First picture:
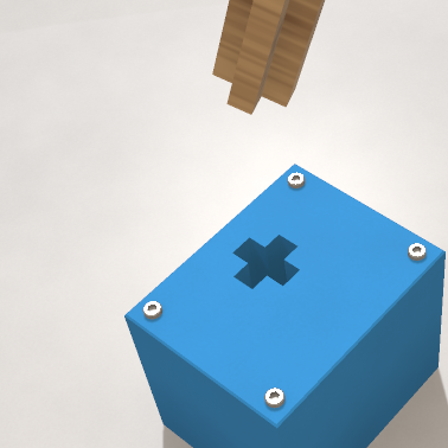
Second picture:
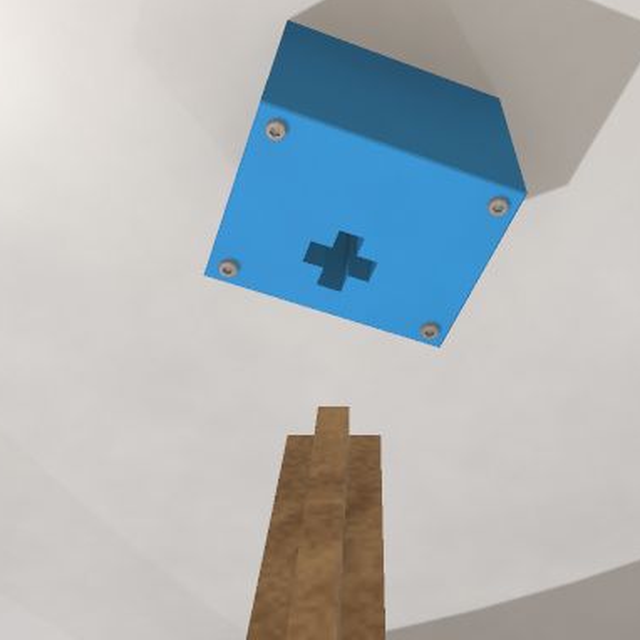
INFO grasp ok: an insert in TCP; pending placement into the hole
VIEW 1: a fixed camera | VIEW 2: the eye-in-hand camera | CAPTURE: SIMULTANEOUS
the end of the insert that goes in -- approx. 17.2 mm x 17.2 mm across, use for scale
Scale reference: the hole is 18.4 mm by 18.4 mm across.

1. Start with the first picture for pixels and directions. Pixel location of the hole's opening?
[265, 261]

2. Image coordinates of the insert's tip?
[254, 82]

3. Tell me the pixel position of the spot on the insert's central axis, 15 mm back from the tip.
[267, 33]

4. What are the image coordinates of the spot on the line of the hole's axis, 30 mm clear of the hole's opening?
[253, 185]

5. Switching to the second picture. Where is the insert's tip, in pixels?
[334, 448]

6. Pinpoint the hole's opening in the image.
[340, 261]

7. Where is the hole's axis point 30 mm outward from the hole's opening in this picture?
[333, 337]

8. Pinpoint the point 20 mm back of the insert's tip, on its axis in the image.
[328, 513]

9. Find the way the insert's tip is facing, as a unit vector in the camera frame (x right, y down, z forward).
[0.01, -0.25, 0.97]

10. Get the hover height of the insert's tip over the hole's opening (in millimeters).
67.2 mm

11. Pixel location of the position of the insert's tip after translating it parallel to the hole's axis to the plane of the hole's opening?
[349, 245]

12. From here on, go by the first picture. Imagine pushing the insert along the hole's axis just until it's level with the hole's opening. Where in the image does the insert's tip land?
[281, 272]

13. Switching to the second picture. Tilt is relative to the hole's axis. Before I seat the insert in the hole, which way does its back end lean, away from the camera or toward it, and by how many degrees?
Toward the camera, by 18.3 degrees.

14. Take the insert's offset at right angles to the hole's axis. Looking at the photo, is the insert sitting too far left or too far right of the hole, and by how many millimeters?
Too far right, 2.0 mm

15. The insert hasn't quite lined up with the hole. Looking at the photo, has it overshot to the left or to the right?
It has overshot to the right.

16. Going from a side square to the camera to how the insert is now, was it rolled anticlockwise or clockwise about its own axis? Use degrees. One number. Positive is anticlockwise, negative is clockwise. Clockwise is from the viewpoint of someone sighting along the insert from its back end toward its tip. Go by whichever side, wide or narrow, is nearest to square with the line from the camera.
5.2

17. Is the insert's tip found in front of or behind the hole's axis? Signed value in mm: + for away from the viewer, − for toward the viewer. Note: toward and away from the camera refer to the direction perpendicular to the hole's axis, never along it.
-5.5

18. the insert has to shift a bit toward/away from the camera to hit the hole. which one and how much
away, 5.5 mm

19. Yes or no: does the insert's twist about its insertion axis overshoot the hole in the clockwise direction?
No

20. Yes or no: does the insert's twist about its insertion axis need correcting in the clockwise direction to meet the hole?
Yes

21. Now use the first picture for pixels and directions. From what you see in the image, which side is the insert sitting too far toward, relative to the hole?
The right

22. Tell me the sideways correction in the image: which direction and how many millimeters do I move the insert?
Left, 3.6 mm

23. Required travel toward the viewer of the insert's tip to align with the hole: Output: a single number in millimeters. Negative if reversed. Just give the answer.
-4.7

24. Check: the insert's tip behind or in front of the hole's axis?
in front
